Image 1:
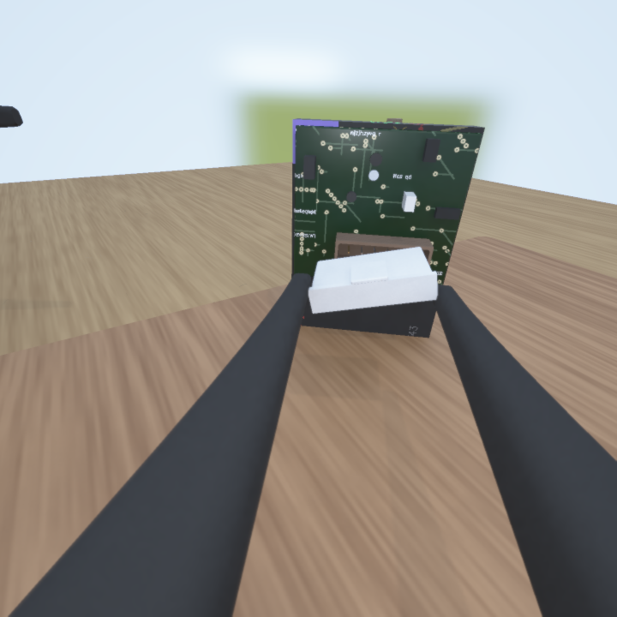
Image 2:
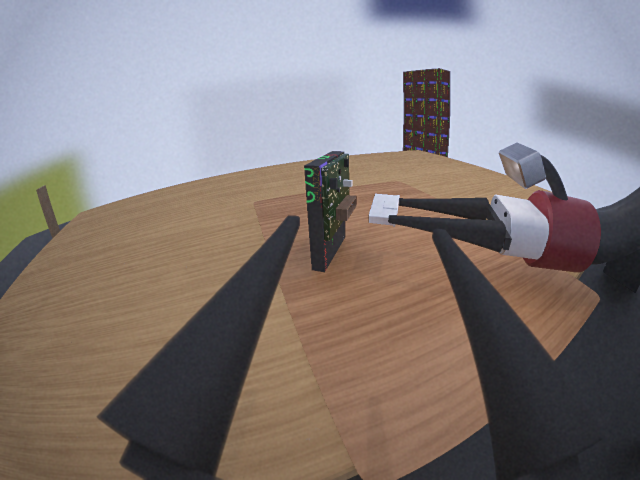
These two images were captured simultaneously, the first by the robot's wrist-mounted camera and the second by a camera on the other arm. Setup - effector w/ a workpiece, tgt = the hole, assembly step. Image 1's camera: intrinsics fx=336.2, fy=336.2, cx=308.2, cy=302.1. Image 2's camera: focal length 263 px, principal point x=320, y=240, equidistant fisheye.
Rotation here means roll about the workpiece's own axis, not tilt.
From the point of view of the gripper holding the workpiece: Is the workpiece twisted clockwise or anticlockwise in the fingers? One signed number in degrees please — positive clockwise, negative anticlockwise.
-14
